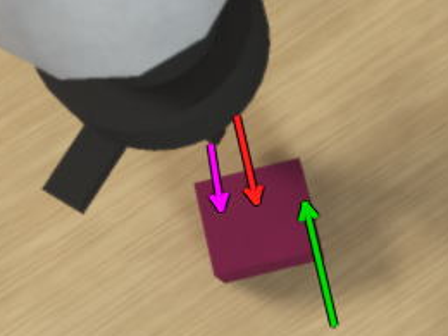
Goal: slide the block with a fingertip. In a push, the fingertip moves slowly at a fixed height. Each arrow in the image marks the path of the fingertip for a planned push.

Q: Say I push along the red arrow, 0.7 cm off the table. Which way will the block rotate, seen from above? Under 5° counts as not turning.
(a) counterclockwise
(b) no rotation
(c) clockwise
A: b

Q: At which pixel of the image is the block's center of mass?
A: [261, 222]

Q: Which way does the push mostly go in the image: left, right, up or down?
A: down
